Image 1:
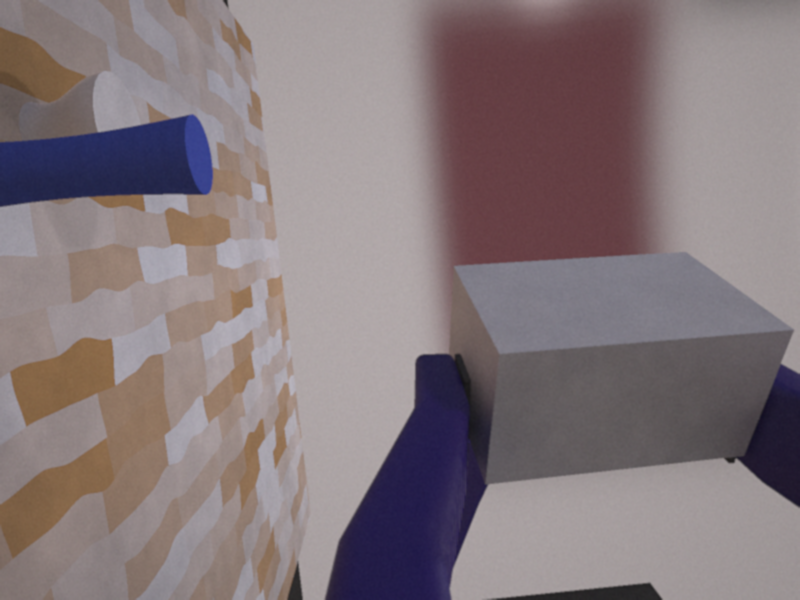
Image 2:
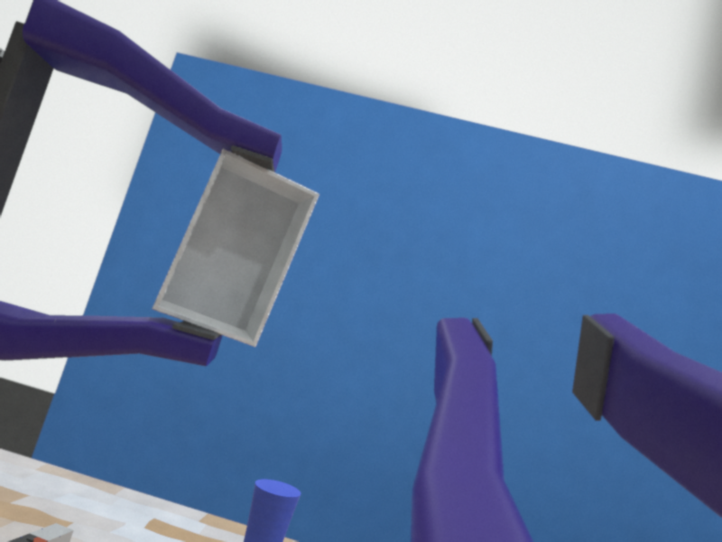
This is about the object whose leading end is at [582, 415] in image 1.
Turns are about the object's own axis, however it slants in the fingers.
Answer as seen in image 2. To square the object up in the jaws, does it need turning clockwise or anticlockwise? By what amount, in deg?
Anticlockwise, 5°
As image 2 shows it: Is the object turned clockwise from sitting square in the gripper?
Yes
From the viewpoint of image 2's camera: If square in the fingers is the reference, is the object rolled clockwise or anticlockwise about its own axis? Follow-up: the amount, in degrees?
Clockwise, 5°
